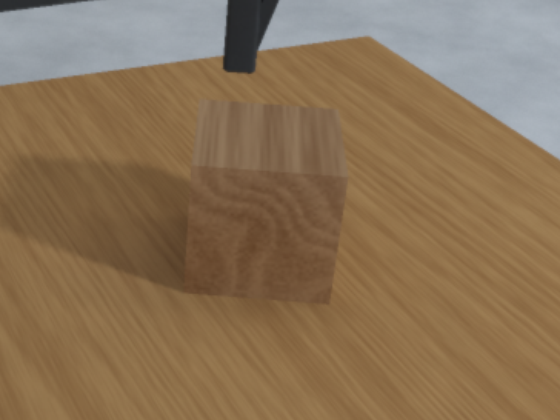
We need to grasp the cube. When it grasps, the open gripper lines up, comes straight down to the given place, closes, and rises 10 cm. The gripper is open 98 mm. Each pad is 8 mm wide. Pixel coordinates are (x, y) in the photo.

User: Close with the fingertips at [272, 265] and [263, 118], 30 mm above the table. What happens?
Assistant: It's held firmly, and lifts cleanly.
